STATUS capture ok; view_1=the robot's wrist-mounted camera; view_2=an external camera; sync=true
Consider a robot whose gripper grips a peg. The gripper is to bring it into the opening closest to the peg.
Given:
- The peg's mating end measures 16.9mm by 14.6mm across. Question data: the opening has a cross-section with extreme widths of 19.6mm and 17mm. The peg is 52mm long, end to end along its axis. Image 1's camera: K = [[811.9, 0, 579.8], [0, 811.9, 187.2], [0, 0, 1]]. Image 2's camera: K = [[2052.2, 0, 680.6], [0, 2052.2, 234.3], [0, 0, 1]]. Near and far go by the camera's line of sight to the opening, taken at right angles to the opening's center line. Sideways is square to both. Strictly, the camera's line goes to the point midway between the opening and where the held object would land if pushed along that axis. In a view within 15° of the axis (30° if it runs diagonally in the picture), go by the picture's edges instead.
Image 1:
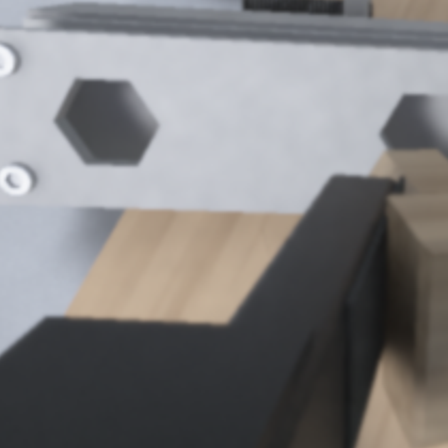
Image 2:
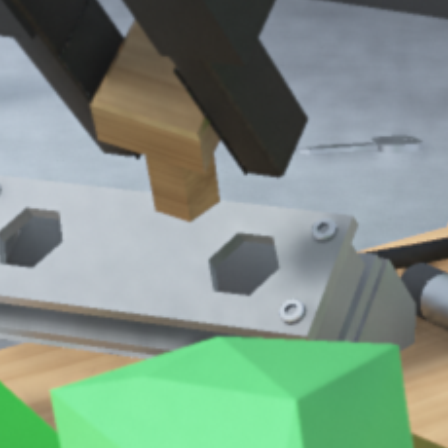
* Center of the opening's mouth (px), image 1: [428, 136]
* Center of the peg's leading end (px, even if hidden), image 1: [407, 192]
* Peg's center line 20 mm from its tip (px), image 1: [442, 236]
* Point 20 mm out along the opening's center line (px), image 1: [418, 162]
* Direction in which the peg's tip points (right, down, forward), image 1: [-0.43, -0.30, 0.85]
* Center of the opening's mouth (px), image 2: [243, 263]
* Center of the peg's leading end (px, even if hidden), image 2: [185, 192]
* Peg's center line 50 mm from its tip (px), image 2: [168, 79]
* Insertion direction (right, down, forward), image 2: [0.20, 0.53, 0.82]
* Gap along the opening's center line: 33.7 mm
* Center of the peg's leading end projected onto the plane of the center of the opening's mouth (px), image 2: [240, 268]
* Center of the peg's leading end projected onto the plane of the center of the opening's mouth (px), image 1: [426, 142]
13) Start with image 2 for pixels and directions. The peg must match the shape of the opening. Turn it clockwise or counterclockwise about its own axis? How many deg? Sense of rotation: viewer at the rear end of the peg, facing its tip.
Counterclockwise, 2°
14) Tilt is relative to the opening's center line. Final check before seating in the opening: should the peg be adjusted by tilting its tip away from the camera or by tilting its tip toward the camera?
It should be adjusted by tilting its tip 16° toward the camera.
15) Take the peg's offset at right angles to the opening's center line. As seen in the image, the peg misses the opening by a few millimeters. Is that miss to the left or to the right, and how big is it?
To the left, 1.2 mm
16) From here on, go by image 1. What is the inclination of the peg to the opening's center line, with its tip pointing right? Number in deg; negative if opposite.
-20
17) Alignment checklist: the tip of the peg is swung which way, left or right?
left
